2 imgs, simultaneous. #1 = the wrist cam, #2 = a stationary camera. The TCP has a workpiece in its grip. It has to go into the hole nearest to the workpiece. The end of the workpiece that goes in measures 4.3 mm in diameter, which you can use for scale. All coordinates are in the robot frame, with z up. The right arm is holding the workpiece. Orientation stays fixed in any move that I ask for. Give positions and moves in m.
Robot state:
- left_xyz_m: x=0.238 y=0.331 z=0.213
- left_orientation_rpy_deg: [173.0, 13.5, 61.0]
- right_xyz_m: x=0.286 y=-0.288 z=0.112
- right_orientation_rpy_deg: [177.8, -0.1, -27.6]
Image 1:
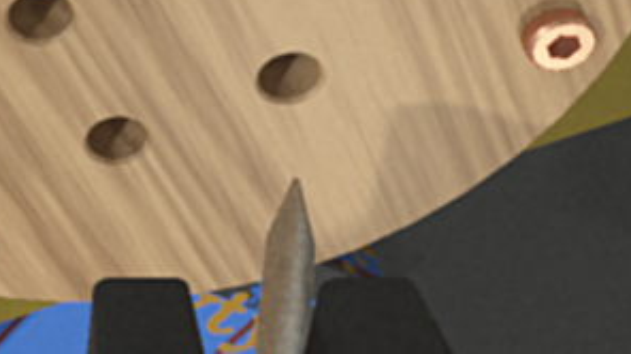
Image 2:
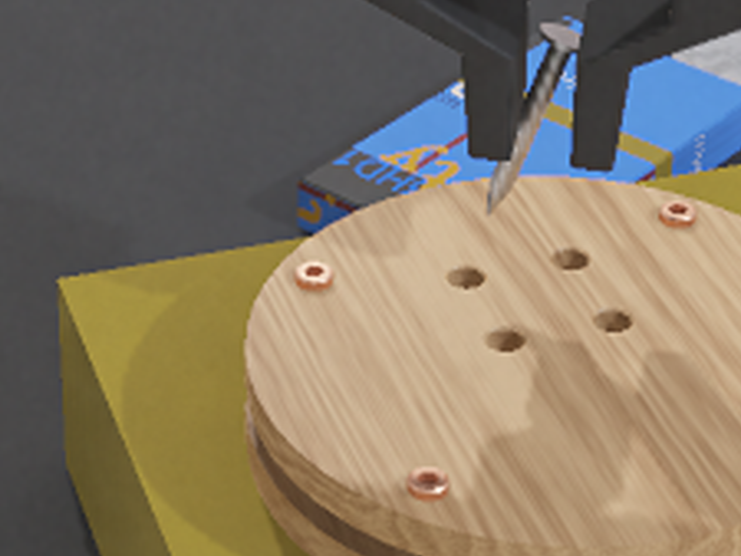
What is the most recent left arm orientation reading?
[173.0, 13.5, 61.0]
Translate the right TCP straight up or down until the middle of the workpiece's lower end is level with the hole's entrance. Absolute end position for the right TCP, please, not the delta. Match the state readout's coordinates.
x=0.286 y=-0.288 z=0.098
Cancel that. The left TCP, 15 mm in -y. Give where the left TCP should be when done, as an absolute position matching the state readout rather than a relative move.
x=0.238 y=0.316 z=0.213
